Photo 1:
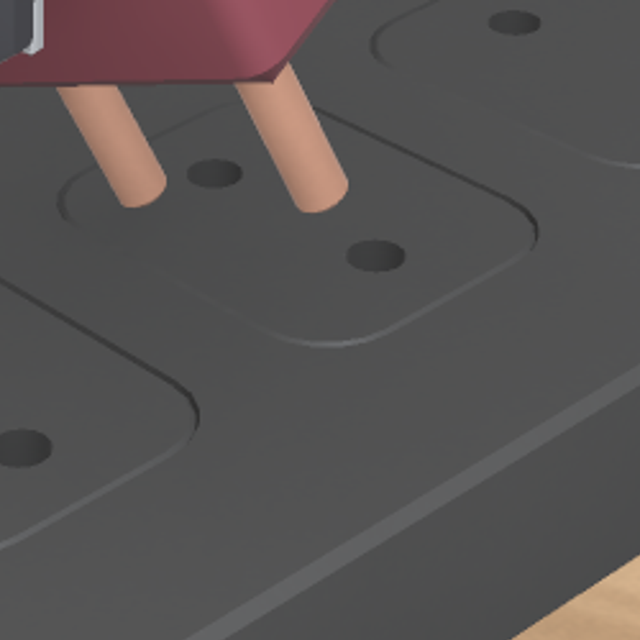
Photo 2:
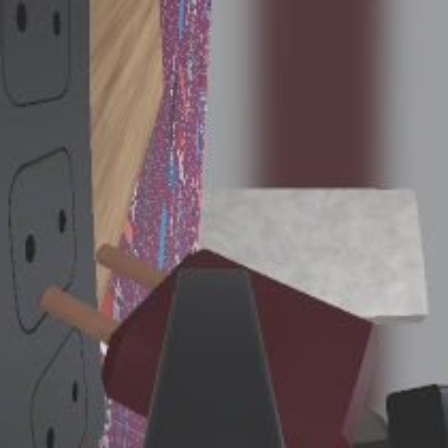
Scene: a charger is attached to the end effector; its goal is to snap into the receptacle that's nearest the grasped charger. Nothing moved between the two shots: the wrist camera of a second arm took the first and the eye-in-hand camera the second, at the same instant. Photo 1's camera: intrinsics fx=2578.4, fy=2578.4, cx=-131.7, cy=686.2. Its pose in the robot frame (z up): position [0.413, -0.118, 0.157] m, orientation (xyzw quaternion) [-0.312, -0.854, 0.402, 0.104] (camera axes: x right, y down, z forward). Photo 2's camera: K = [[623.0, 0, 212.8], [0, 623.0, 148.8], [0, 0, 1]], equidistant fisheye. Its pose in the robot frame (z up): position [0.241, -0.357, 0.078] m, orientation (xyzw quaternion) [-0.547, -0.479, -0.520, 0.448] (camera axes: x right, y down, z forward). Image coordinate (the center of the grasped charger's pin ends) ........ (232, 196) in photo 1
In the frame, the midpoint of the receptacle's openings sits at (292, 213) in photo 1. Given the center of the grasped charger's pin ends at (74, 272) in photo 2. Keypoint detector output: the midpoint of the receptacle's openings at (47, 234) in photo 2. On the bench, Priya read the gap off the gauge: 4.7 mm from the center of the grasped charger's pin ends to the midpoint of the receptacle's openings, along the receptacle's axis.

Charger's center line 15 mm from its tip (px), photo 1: (156, 52)
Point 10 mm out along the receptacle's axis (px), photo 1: (296, 107)
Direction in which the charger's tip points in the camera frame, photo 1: [0.48, 0.65, 0.59]
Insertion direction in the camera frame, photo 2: [-1.00, -0.01, 0.06]
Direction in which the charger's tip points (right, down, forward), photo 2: [-0.89, -0.38, 0.24]
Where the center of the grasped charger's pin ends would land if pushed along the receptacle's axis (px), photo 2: (50, 271)
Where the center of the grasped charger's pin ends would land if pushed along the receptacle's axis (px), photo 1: (231, 246)
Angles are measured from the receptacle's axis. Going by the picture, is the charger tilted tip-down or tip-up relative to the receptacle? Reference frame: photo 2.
tip-up
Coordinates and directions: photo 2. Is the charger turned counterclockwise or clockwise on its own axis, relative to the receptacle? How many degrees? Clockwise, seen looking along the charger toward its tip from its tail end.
Counterclockwise, 12 deg
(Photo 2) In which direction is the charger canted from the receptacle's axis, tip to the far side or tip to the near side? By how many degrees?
Far side, 8 deg
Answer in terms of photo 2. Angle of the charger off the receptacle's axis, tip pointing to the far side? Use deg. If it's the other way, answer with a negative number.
8
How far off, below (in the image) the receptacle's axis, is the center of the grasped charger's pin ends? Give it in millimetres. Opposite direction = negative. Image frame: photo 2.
6.9
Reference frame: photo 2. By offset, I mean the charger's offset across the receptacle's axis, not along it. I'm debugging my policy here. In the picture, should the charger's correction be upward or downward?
Upward
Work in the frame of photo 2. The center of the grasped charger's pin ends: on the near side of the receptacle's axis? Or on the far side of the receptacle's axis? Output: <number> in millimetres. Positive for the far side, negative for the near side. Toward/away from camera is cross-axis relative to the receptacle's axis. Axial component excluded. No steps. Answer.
2.4
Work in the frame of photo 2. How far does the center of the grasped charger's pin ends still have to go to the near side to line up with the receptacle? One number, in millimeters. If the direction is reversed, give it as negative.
2.4
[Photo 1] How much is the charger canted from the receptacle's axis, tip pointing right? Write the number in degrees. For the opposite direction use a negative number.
24
